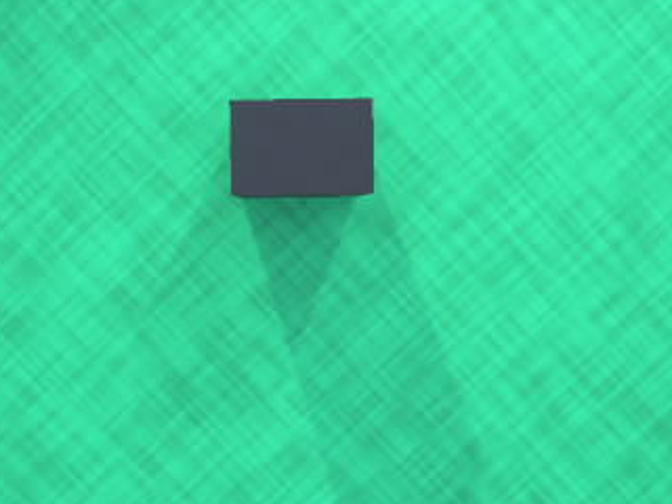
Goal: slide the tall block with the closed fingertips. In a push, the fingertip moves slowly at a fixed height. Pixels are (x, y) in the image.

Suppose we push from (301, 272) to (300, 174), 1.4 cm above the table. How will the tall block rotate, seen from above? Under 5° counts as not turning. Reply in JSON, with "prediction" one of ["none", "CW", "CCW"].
{"prediction": "none"}

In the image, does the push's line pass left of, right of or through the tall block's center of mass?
Through it

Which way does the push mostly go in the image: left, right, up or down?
up
